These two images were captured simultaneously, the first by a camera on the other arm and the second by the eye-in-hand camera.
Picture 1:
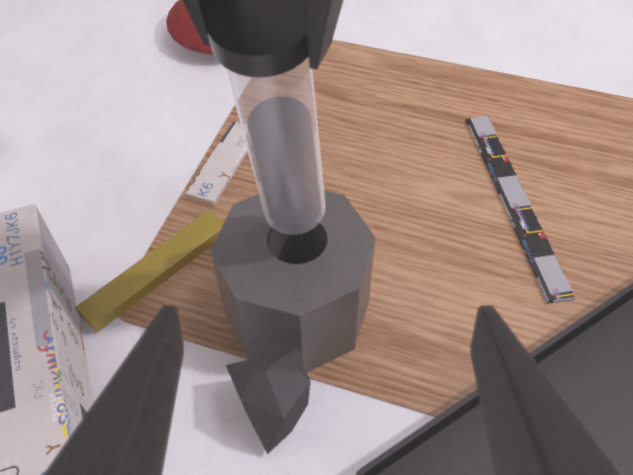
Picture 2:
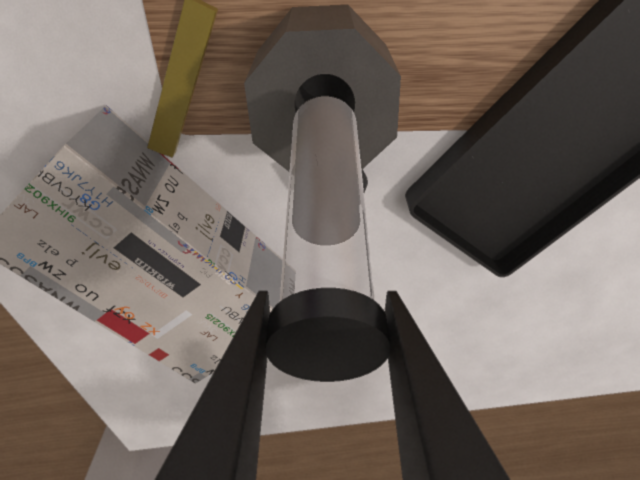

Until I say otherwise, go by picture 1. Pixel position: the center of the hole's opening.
(297, 239)

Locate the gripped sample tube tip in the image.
(294, 208)

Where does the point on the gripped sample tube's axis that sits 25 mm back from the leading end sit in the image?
(288, 175)

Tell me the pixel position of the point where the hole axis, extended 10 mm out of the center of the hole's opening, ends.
(296, 225)

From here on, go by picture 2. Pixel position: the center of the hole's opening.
(324, 104)

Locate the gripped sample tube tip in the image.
(324, 124)

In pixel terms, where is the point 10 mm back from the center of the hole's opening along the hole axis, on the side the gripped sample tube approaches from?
(325, 112)

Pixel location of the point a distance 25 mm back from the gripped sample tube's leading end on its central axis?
(325, 160)

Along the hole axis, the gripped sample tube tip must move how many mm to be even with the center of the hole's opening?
21.7 mm

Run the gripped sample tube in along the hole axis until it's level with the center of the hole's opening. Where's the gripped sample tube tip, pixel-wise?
(324, 105)

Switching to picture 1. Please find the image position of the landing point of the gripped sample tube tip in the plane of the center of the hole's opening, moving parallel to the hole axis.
(296, 239)

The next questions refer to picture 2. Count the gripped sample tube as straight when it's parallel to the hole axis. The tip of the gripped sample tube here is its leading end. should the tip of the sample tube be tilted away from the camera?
yes

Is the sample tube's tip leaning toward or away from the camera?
It's leaning toward the camera.
